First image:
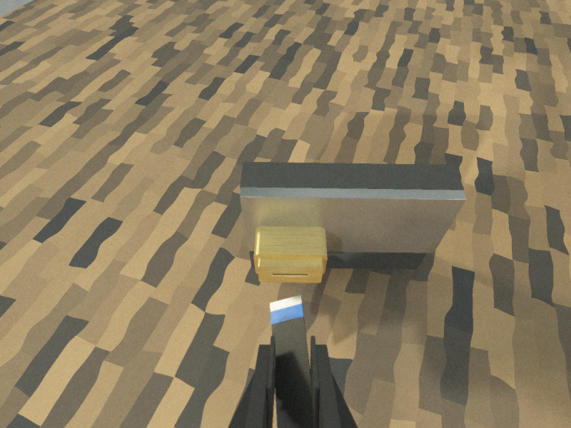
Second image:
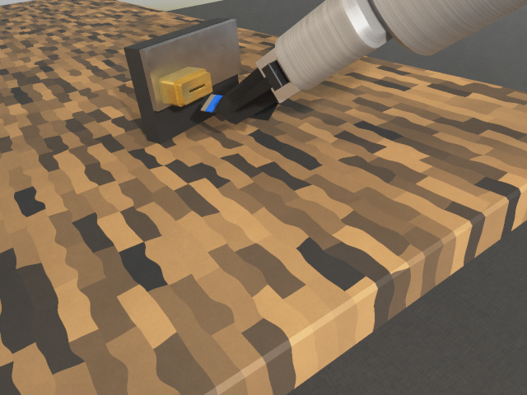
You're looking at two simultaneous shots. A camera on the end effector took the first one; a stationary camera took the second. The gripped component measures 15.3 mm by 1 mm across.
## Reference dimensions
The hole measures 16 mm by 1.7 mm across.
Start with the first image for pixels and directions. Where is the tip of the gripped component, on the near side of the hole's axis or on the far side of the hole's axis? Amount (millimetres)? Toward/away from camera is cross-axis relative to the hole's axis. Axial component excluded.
Far side, 8.4 mm
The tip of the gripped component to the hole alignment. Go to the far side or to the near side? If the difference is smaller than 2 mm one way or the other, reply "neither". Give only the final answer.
Near side
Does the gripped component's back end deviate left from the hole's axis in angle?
No
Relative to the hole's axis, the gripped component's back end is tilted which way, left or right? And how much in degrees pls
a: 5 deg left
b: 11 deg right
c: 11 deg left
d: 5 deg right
d
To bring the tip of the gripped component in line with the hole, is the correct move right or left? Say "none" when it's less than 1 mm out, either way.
Right
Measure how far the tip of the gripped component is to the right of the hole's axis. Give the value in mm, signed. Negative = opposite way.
-2.0
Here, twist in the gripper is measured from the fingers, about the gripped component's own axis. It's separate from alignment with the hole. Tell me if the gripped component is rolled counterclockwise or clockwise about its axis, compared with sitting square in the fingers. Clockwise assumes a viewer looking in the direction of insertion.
Counterclockwise
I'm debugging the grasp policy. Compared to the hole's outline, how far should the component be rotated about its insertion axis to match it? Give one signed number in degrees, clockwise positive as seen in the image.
24°
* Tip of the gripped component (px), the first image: (285, 299)
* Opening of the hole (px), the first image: (290, 275)
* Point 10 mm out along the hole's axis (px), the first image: (290, 295)
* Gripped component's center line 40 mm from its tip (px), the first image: (293, 396)
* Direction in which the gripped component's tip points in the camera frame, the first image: [-0.09, -0.78, 0.62]
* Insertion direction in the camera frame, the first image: [0.00, -0.78, 0.62]
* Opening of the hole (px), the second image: (197, 88)
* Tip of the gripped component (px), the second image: (206, 102)
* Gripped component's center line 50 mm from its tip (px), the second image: (268, 111)
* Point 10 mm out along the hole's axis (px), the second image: (208, 90)
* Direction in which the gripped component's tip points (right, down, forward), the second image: [-0.86, -0.21, 0.46]
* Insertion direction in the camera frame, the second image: [-0.81, -0.25, 0.53]
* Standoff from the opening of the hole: 7.9 mm
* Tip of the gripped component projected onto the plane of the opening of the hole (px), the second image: (197, 100)
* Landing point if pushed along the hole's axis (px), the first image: (285, 283)
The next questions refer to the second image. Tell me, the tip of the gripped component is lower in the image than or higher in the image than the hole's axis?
Lower
